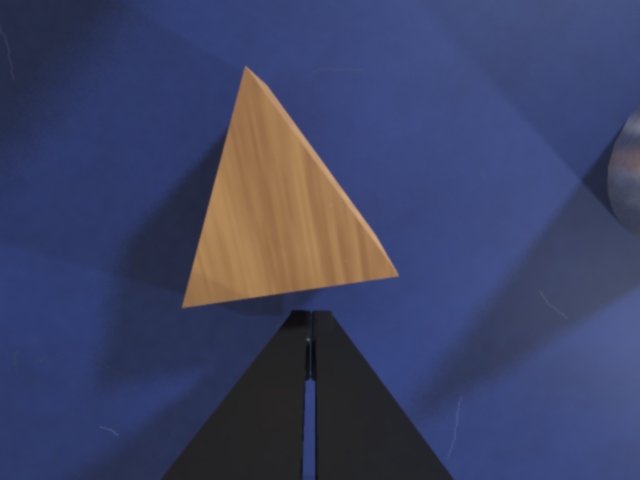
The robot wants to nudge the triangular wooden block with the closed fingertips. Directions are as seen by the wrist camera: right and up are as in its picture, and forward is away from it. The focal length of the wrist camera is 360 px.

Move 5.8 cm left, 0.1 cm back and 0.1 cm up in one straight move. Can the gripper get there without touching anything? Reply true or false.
true

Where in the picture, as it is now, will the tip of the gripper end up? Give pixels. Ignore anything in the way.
(165, 327)

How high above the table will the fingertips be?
1.0 cm

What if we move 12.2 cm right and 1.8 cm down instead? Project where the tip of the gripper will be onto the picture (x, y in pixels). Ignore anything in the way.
(614, 373)

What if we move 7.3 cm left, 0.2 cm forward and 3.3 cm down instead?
(132, 408)
